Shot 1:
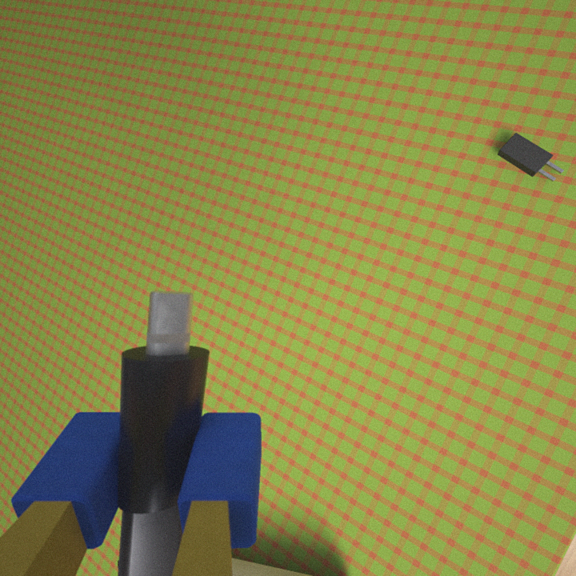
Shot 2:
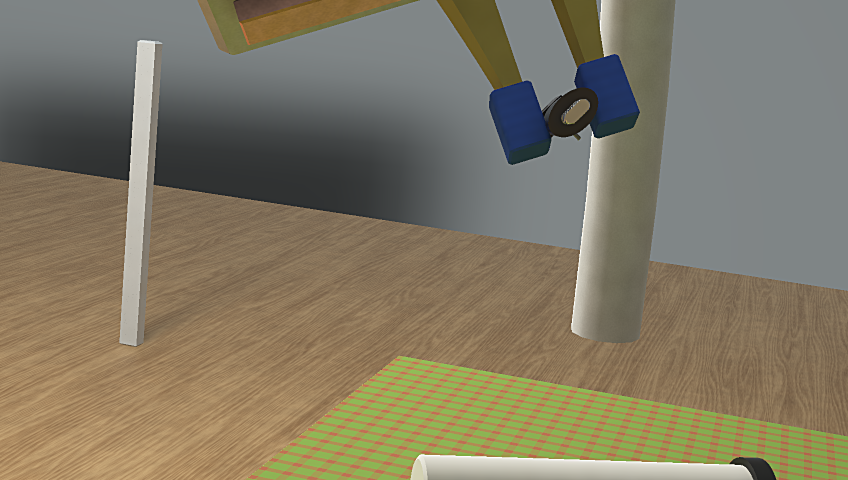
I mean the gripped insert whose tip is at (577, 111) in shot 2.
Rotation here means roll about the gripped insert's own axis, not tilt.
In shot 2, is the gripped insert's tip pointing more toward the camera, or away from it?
toward
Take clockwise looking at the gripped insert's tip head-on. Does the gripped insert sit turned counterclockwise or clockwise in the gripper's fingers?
counterclockwise
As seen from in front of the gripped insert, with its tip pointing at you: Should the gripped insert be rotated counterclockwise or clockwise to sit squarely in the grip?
clockwise
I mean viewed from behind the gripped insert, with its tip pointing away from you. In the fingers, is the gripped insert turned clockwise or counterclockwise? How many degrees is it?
clockwise, 28°
